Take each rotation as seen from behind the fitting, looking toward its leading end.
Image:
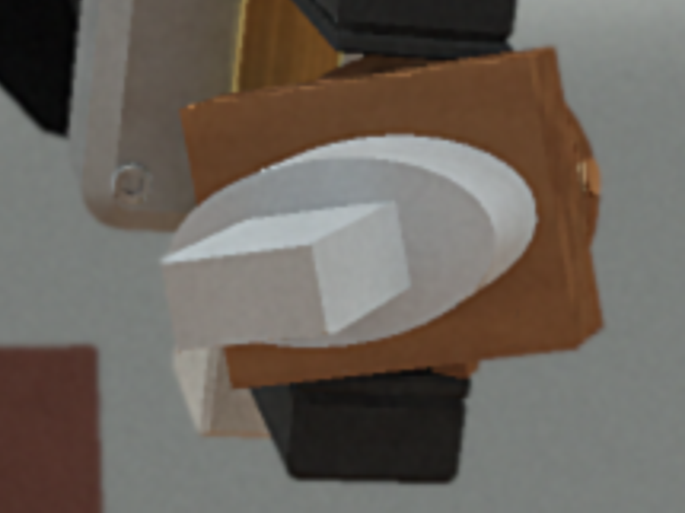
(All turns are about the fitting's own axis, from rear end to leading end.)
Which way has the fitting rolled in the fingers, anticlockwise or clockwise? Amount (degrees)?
clockwise, 17.9°
